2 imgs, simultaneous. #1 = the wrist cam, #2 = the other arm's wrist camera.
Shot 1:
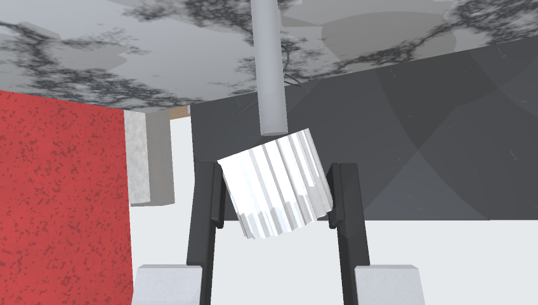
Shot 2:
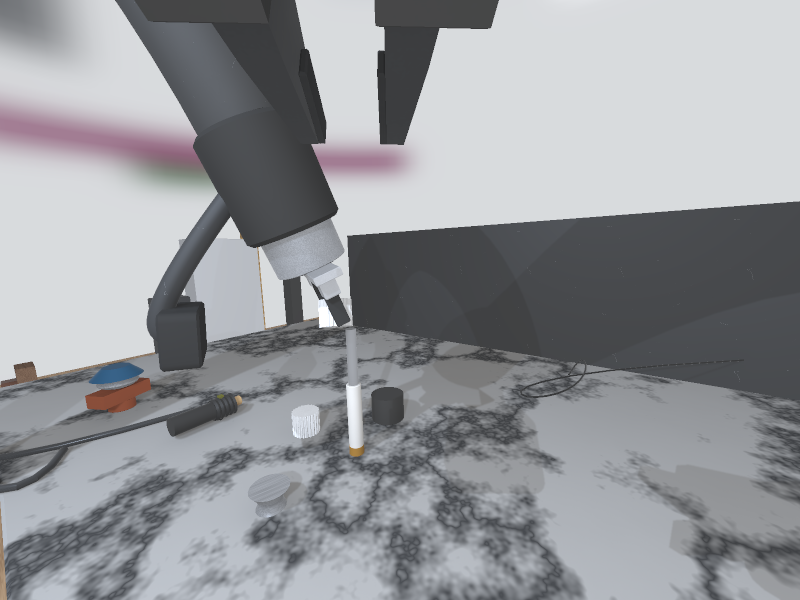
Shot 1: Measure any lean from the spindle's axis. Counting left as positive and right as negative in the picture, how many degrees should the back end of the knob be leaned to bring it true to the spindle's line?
15°
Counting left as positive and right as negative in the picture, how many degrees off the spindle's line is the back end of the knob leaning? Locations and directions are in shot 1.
-15°
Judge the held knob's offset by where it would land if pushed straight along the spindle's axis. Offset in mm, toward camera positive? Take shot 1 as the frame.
13.4 mm
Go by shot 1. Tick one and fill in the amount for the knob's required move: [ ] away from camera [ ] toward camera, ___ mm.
Away from camera, 13.4 mm
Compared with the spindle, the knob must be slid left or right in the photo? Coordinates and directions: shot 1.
Right
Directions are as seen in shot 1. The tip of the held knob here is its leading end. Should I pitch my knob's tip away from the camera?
Yes.
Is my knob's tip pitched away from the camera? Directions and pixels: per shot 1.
No.
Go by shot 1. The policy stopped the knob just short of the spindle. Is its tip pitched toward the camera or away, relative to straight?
Its tip is pitched toward the camera.
